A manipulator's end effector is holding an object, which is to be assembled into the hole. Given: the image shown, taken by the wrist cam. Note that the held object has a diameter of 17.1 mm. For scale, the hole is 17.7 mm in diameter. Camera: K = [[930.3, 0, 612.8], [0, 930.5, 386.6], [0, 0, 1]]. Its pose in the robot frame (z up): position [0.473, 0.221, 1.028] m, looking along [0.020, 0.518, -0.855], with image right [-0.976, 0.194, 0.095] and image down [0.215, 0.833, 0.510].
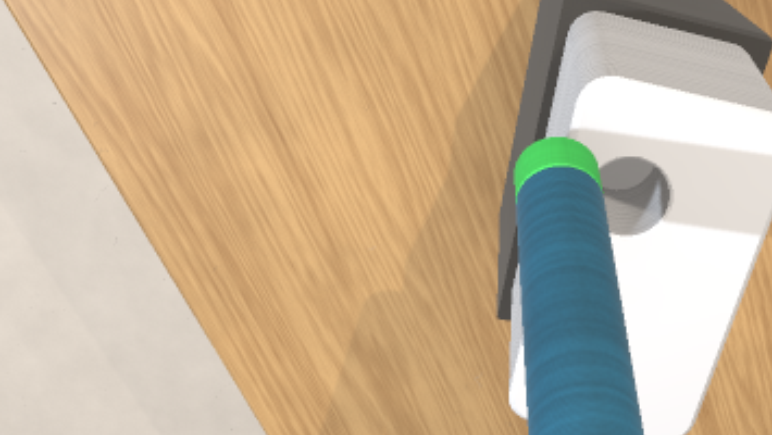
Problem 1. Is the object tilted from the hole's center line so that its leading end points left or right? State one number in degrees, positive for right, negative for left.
-1
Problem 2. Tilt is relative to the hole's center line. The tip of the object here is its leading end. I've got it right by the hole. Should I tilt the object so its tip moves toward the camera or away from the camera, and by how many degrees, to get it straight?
Tip away from the camera, 10°
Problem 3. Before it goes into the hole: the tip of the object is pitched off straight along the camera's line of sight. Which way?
Toward the lens
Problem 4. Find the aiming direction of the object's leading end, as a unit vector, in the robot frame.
[-0.04, -0.25, -0.97]
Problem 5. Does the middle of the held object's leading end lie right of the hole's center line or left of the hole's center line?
left
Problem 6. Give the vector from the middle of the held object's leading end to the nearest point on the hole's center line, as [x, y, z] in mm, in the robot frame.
[-13.2, 10.0, -0.3]
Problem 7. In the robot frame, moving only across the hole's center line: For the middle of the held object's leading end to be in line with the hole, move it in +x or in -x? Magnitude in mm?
-x, 13 mm
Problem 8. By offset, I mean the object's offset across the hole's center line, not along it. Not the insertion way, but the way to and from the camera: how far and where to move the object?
9 mm farther from the camera
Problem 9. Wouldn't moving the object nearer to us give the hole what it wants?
No
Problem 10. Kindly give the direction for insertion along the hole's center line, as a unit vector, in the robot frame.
[-0.04, -0.08, -1.00]
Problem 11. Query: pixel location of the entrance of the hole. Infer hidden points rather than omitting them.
(628, 199)
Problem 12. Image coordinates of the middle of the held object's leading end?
(556, 172)
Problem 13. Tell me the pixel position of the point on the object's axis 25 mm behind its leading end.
(565, 246)
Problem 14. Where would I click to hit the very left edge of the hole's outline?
(586, 204)
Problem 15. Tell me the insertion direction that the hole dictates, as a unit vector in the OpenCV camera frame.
[-0.07, -0.58, 0.81]
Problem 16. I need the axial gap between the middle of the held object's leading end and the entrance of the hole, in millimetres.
2 mm
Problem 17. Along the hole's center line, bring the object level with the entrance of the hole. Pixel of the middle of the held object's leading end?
(556, 167)
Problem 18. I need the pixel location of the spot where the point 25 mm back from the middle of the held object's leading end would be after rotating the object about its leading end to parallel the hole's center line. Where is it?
(559, 226)
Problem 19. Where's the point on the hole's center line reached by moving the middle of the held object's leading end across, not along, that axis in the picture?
(629, 203)
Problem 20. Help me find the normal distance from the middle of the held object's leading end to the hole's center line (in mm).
17 mm
